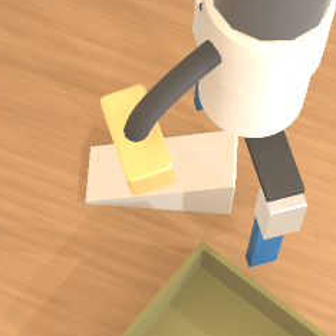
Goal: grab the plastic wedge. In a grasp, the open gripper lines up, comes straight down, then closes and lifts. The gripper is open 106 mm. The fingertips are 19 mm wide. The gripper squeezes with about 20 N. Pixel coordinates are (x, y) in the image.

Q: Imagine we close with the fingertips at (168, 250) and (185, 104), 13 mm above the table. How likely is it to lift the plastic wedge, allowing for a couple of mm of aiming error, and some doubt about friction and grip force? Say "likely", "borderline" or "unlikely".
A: likely
